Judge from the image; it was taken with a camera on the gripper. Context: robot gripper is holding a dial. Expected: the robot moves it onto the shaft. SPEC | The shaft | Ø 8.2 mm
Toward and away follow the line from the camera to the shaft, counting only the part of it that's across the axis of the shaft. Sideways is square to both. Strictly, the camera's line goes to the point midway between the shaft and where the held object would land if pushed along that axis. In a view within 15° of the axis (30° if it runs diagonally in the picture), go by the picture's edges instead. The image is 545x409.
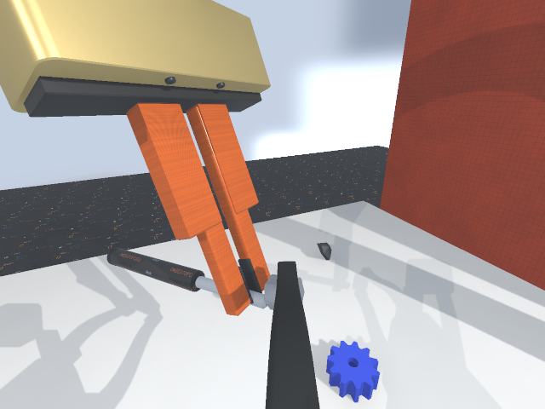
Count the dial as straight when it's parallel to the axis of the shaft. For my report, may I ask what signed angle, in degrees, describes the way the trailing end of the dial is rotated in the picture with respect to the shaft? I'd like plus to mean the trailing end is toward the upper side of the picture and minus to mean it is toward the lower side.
+8°
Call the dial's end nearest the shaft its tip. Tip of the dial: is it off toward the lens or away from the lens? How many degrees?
Away from the lens, 6°
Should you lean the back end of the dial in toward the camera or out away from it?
away
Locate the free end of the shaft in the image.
(267, 302)
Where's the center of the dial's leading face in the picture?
(272, 291)
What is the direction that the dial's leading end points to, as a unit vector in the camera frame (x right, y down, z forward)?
[-0.84, 0.09, 0.54]
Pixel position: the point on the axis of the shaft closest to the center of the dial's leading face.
(271, 303)
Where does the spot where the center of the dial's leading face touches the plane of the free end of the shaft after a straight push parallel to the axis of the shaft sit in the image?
(268, 290)
